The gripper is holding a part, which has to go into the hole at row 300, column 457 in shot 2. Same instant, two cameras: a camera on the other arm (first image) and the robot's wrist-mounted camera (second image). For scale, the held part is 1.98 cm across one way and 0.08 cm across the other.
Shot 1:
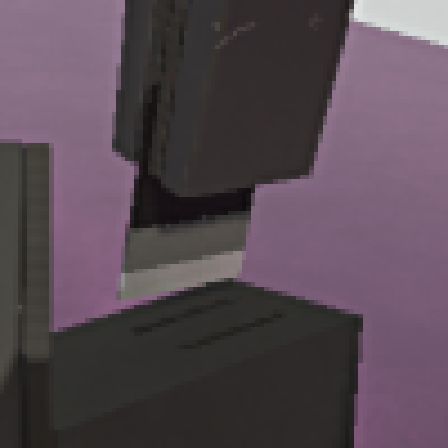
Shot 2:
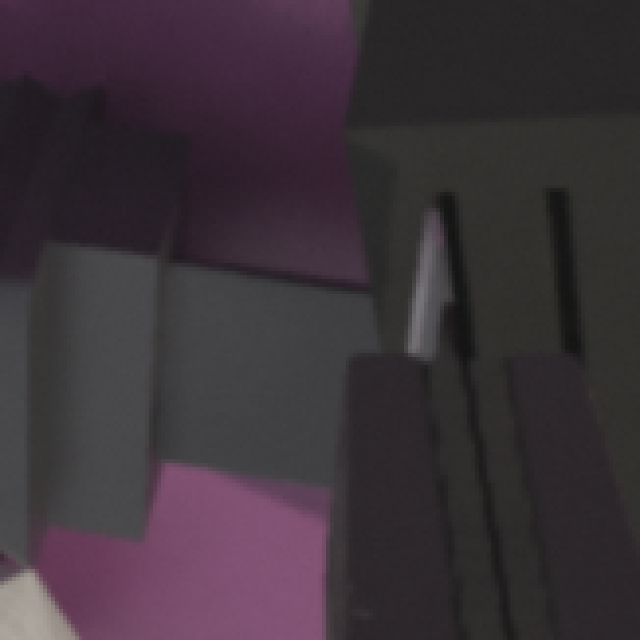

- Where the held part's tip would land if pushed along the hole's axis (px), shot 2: [422, 285]
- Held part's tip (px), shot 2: [419, 307]
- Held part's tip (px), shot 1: [179, 287]
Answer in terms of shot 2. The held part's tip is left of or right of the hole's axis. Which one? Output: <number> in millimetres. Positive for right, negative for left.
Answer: -2.8
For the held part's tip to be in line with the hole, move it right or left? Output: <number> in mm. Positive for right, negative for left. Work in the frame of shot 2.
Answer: 2.8
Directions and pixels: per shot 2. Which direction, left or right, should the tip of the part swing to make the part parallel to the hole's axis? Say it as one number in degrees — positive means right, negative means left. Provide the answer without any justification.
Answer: 12
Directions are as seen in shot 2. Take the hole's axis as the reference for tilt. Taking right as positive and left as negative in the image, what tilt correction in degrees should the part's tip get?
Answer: 12°
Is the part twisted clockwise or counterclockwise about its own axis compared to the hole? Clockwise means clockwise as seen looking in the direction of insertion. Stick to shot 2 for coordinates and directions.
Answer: Clockwise
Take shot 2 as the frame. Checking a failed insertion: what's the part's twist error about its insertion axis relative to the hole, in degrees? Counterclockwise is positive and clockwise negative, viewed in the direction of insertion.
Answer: -13°
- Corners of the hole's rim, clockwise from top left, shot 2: [432, 196], [453, 195], [481, 398], [461, 398]
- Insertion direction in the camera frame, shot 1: [-0.02, 0.97, 0.24]
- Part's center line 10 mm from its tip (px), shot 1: [190, 219]
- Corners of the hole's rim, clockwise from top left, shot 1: [128, 329], [229, 296], [239, 298], [137, 332]
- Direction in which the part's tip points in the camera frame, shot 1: [-0.11, 0.91, 0.41]
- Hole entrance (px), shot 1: [185, 313]
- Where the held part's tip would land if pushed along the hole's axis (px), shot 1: [178, 306]
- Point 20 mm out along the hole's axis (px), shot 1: [191, 164]
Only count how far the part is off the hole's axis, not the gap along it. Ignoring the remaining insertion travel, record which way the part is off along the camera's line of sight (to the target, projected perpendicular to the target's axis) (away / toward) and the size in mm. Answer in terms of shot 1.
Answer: Away, 2.9 mm
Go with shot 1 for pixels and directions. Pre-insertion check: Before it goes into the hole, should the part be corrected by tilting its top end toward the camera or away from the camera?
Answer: Its top end should be tilted 10° away from the camera.
